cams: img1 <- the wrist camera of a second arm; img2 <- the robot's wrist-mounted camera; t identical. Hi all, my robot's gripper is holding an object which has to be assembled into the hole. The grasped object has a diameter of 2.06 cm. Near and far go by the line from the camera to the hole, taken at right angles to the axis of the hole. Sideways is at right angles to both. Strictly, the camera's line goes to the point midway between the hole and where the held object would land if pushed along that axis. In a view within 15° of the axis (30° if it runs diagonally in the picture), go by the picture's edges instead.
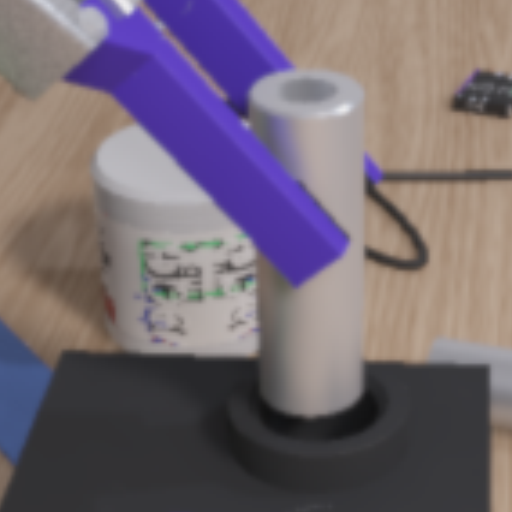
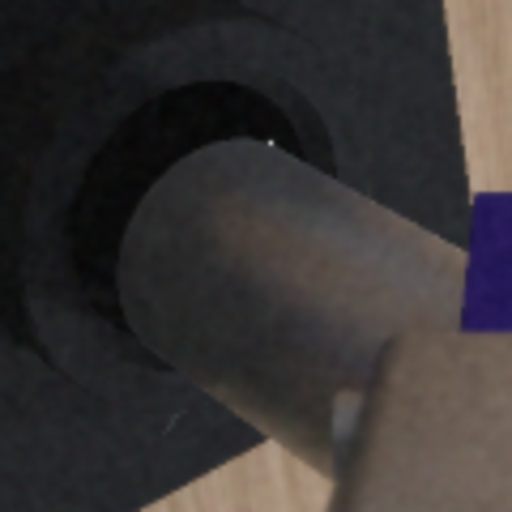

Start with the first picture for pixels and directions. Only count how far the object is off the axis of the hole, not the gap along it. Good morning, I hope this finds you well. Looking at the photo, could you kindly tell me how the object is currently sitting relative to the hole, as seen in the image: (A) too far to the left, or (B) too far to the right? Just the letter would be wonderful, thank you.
A

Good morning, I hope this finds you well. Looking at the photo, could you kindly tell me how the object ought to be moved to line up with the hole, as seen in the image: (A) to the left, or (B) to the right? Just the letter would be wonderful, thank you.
B

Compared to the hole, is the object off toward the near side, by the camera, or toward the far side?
Toward the near side, 0.9 mm.

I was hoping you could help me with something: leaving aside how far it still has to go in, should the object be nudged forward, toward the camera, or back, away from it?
back

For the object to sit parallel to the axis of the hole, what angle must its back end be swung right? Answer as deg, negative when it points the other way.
0.0

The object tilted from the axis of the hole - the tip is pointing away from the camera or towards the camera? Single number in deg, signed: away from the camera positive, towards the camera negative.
0.0
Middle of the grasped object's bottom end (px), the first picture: [311, 386]
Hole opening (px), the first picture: [318, 400]
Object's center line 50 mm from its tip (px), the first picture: [307, 157]
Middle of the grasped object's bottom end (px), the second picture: [221, 253]
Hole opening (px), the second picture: [205, 221]
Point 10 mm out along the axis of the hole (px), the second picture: [269, 261]
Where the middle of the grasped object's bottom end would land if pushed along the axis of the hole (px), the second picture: [195, 236]
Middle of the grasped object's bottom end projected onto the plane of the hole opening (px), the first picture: [311, 402]

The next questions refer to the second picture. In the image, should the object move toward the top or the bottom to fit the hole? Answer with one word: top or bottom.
top

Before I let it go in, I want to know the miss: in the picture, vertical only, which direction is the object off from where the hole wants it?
Down
